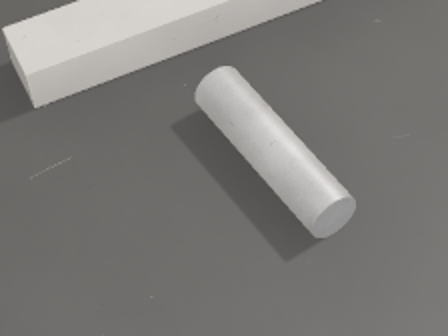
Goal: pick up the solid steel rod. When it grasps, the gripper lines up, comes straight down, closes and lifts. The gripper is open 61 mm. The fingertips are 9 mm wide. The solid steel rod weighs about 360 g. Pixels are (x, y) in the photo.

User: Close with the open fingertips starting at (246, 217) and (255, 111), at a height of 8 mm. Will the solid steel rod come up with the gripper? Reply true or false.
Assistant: false
